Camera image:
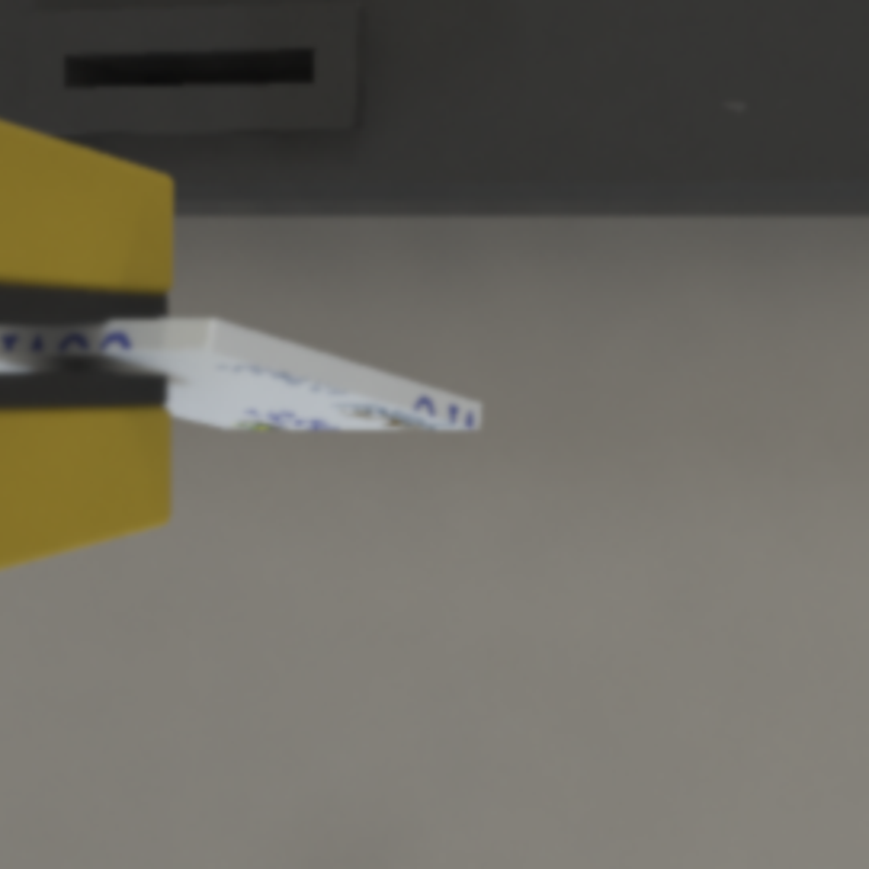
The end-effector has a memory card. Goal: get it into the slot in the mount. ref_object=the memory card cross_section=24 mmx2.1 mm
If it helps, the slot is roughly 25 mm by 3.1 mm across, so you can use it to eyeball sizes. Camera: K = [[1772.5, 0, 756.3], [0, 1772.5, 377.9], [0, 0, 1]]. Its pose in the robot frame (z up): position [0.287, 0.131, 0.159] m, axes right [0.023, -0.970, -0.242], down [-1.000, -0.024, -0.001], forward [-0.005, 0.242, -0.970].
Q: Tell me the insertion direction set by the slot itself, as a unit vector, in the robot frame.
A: [0.00, 0.00, -1.00]

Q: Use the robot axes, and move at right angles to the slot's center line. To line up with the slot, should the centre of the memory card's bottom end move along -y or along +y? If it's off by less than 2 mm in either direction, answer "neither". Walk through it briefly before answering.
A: Move toward the bottom of the picture ≈ -26.9 mm, along [-0.99, 0.14, 0.00]
Move to the far side ≈ 26.3 mm, along [0.14, 0.99, 0.00]
y: -26.9 × 0.14 + 26.3 × 0.99 = 22.3 mm
So: +y

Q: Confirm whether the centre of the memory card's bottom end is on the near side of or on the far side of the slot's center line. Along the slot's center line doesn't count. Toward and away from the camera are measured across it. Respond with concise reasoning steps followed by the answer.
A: Leading end at [352, 417], slot at [187, 68]
Gap along the axis ≈ 11.0 mm
Pushed straight in, it lands at [411, 414]
Its miss has a component of 272.0 px to the near side
Scale that way ≈ 10.35 px/mm
Offset = 272.0 / 10.35 = 26.3 mm
So: near side

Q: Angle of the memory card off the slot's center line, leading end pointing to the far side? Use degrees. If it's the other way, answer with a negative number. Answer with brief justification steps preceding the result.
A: If it were straight, the memory card would be seen about 27° from end-on
It's seen about 36° from end-on
Its rear end leans 36 - 27 = 9° to the far side, so its leading end points to the near side
So: -9

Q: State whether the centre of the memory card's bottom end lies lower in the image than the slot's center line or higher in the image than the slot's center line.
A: lower

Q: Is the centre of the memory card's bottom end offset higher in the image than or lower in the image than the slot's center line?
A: lower

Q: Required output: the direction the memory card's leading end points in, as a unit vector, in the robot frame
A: [-0.17, -0.15, -0.97]

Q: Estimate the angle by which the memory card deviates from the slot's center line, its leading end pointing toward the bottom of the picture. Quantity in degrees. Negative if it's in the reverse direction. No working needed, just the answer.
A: 9

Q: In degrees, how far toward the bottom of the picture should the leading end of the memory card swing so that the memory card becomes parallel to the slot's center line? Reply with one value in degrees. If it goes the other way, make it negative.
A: -9

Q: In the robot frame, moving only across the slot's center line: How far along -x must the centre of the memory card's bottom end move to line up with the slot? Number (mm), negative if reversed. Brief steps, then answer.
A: Move toward the bottom of the picture ≈ -26.9 mm, along [-0.99, 0.14, 0.00]
Move to the far side ≈ 26.3 mm, along [0.14, 0.99, 0.00]
x: -26.9 × -0.99 + 26.3 × 0.14 = 30.3 mm
So: -30.3
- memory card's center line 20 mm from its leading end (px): [185, 371]
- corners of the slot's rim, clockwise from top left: [64, 54], [315, 48], [314, 83], [64, 87]
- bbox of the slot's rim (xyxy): [64, 48, 315, 87]
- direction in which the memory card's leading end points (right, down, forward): [0.38, 0.18, 0.91]
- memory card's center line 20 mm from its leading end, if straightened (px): [218, 422]
